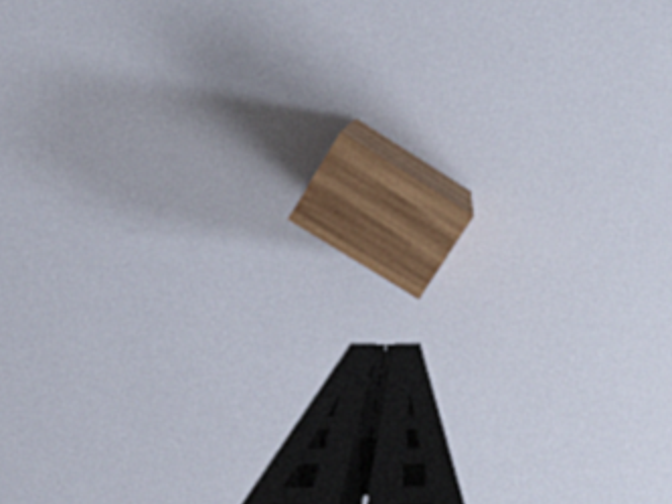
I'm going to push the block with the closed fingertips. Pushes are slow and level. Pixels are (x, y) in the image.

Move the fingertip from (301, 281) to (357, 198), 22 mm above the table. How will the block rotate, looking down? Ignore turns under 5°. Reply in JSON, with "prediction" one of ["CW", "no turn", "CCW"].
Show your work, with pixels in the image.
In the image, it goes mostly up.
The center of mass is at (385, 204).
The push's line passes left of the center of mass.
Pushing up, left of the center of mass, turns it clockwise.
Answer: {"prediction": "CW"}
